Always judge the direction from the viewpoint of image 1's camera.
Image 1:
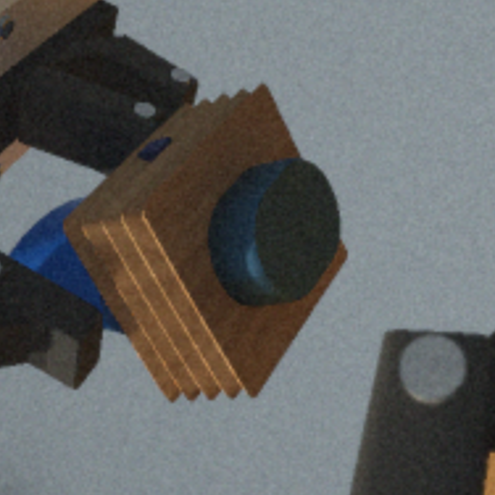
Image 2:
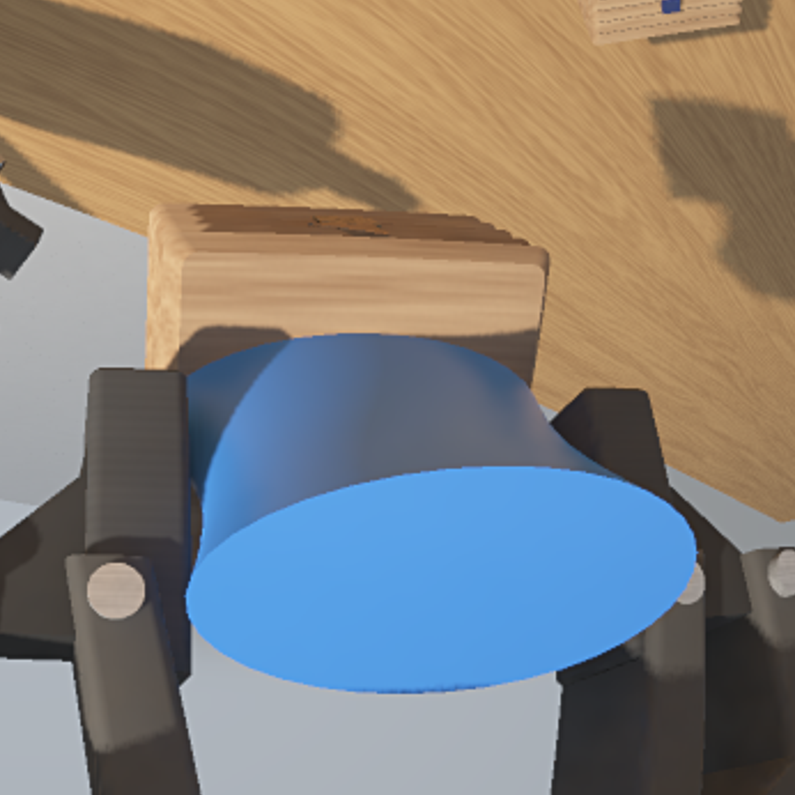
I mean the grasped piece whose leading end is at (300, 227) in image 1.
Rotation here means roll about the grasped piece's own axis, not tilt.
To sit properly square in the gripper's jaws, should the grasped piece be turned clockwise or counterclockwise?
counterclockwise
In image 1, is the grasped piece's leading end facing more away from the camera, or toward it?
toward
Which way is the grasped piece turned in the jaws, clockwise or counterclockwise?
clockwise
